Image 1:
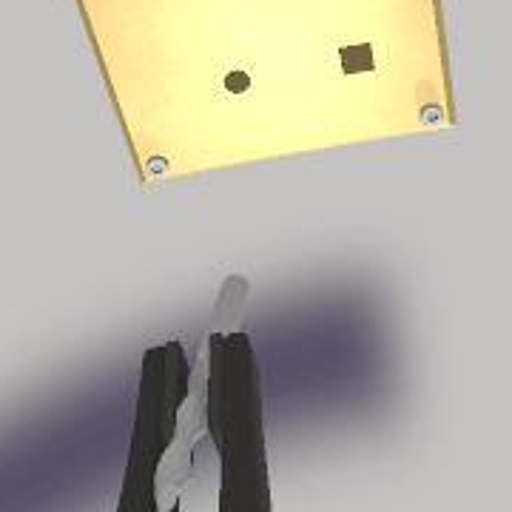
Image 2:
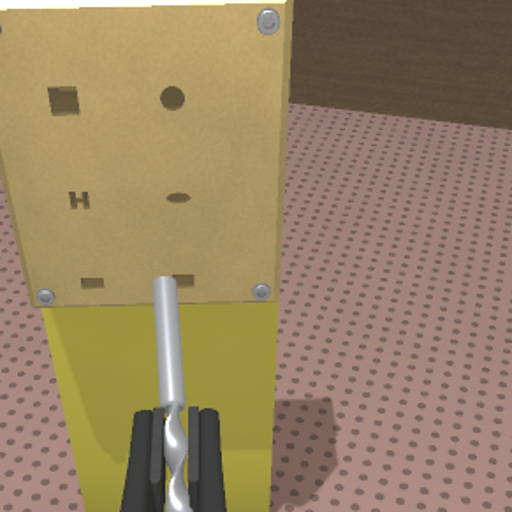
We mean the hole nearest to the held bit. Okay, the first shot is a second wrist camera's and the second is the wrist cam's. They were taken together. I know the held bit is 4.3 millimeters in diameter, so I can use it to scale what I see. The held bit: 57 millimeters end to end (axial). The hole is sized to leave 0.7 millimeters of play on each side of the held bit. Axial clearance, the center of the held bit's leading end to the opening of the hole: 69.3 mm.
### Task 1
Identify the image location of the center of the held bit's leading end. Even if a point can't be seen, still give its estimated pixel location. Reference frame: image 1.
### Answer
(235,286)

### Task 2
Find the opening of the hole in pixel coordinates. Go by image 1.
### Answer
(237,81)

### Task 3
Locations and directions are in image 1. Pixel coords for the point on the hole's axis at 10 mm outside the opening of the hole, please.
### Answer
(237,105)

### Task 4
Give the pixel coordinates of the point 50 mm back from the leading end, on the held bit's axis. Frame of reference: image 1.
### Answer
(178,462)

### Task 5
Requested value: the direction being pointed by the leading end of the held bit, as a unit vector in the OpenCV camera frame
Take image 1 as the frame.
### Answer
[0.11, -0.49, 0.86]

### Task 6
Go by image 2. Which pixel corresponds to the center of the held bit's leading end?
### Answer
(164,281)

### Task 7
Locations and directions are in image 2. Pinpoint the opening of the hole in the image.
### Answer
(172,98)

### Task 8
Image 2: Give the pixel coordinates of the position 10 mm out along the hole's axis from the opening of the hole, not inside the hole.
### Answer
(171,117)

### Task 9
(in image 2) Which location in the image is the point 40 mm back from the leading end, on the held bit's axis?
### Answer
(178,490)

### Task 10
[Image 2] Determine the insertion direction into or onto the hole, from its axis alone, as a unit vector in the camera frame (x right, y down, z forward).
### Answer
[-0.02, -0.73, 0.68]

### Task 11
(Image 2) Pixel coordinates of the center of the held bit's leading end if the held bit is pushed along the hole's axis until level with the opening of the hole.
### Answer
(172,110)

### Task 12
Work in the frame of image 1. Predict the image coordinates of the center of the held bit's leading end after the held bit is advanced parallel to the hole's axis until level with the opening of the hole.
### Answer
(234,70)

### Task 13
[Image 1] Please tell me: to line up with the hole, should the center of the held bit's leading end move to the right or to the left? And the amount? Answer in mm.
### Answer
right, 0.5 mm

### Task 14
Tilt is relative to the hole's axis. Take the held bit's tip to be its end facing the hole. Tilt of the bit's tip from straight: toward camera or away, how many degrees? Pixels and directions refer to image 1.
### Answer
Away, 17°

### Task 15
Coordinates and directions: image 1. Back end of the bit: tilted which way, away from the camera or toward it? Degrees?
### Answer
Toward the camera, 17°

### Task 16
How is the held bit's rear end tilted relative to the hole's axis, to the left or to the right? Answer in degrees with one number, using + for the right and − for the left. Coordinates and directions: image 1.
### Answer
-7

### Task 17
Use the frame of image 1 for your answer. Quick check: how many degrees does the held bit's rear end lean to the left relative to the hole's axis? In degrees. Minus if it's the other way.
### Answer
7

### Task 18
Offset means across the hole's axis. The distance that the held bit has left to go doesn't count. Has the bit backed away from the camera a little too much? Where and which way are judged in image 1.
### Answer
No

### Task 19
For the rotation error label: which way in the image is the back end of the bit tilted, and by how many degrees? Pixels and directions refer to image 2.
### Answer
Right, 5°

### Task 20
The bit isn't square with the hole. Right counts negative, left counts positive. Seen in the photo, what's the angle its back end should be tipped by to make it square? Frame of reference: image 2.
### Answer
5°
